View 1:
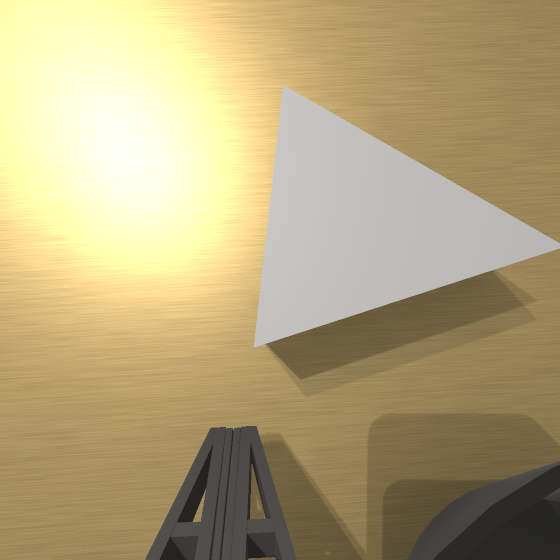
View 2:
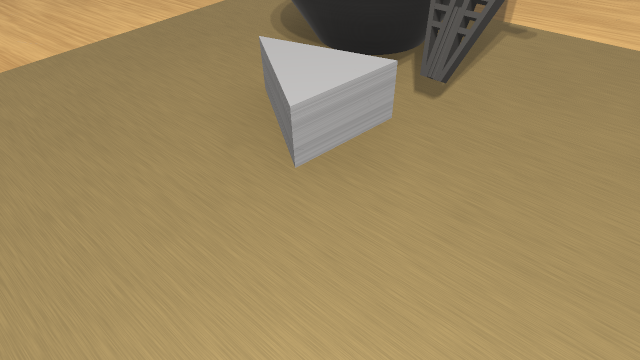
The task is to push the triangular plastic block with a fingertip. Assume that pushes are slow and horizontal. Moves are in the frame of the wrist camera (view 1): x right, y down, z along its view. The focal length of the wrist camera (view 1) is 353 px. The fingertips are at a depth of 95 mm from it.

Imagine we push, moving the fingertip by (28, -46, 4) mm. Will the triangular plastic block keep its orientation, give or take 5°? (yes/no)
no

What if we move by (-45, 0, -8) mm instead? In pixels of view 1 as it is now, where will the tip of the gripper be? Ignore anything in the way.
(47, 452)
